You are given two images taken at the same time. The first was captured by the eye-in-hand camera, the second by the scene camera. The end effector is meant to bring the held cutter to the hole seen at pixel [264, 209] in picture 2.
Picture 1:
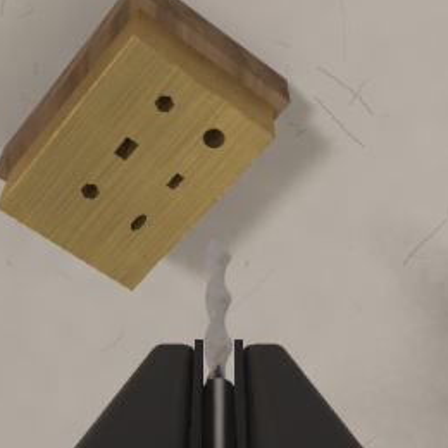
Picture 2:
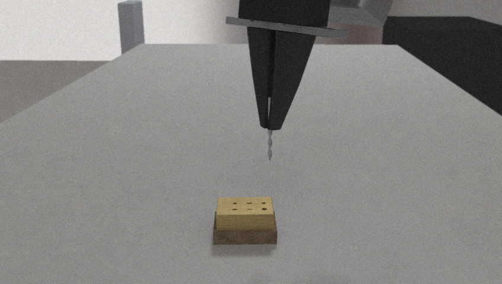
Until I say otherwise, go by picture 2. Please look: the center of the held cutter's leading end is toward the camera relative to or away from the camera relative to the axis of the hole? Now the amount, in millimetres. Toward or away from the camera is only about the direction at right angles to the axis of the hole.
away, 2.3 mm
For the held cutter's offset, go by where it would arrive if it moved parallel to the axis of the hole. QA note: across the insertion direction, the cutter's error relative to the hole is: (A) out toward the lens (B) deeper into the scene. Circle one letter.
B
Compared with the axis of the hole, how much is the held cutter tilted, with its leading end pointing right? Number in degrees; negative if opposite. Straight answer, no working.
0
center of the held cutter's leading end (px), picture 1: [218, 247]
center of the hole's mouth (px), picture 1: [213, 138]
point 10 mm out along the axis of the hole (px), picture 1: [213, 165]
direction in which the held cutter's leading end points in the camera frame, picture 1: [0.00, -0.47, 0.88]
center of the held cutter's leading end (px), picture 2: [269, 159]
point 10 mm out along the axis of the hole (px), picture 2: [264, 197]
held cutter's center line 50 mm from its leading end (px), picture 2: [270, 97]
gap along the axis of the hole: 41.5 mm
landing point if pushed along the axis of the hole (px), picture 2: [269, 207]
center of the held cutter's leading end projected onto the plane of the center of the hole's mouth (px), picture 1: [218, 116]
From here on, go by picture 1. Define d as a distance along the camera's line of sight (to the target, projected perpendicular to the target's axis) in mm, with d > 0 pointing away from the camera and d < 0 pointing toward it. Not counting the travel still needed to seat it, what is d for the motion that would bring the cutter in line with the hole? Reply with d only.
4.6
